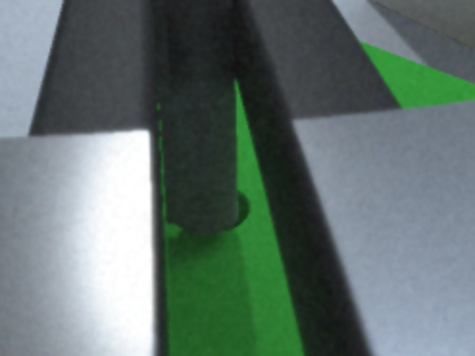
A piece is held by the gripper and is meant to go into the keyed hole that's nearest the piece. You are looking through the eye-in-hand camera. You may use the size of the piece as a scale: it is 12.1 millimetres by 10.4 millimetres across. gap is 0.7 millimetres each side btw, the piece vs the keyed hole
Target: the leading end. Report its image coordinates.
[207, 217]

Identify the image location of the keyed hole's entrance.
[214, 207]

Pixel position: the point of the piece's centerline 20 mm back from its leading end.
[203, 112]

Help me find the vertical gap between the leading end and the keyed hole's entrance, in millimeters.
2.5

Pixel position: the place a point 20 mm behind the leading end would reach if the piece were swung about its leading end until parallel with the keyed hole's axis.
[208, 122]

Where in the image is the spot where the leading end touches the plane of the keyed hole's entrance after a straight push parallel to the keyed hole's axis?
[206, 227]

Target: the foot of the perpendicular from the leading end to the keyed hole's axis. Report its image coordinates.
[215, 196]

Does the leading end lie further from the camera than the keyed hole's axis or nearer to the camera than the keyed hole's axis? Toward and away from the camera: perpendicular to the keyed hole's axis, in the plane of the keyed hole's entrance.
Nearer

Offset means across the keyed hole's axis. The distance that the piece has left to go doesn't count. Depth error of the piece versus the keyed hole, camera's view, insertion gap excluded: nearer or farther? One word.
nearer

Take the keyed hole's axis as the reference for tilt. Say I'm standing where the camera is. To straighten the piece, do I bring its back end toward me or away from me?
Toward

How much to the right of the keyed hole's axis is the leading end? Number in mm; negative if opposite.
-1.3

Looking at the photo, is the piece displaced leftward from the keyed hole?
Yes

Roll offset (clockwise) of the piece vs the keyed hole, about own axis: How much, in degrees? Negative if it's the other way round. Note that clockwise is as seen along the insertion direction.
44.4
